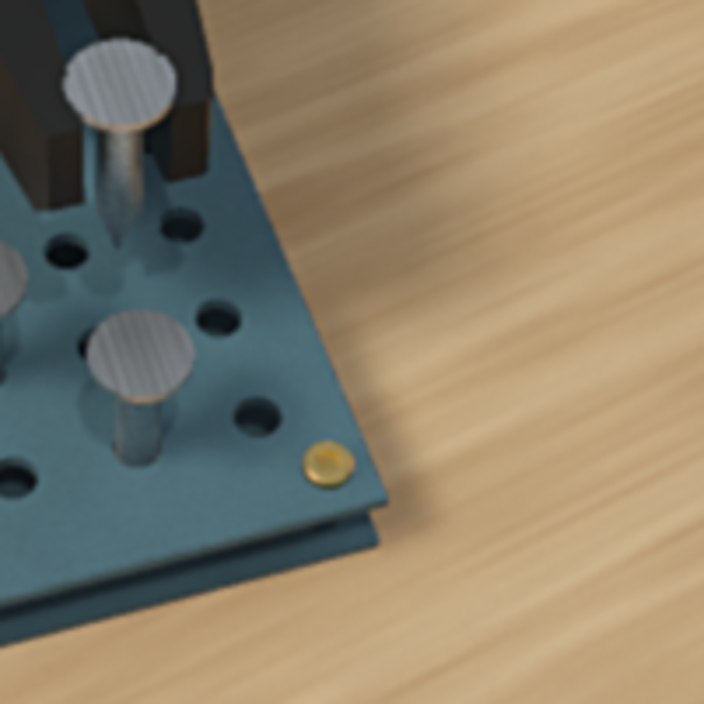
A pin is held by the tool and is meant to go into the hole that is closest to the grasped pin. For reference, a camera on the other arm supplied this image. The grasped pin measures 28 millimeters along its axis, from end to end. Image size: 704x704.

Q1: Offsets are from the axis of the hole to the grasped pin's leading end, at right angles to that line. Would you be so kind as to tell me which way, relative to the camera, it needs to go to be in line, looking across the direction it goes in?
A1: Toward the camera

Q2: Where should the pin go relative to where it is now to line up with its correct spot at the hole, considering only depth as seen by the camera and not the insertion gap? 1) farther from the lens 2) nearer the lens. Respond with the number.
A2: 2

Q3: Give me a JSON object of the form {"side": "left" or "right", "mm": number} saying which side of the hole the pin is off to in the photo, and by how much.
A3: {"side": "right", "mm": 2}

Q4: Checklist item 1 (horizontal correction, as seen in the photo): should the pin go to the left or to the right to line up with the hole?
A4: Left

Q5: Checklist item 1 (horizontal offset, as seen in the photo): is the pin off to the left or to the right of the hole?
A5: Right
